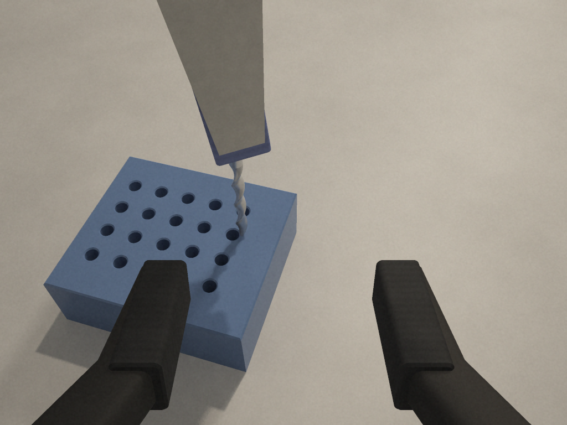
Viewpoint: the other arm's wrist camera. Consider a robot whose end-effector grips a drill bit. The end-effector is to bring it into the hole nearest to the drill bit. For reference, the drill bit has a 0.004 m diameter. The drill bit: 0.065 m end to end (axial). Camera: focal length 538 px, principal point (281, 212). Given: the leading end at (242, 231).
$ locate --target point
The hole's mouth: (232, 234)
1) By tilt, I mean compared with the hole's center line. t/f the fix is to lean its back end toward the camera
false
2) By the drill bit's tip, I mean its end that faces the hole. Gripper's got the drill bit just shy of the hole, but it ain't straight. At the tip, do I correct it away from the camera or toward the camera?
Toward
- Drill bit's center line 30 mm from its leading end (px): (237, 175)
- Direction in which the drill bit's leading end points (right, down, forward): [-0.01, 0.56, 0.83]
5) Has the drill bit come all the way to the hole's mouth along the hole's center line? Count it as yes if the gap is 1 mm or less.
Yes
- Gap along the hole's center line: 0.3 mm
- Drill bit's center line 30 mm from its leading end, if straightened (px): (235, 169)
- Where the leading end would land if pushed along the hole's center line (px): (242, 231)
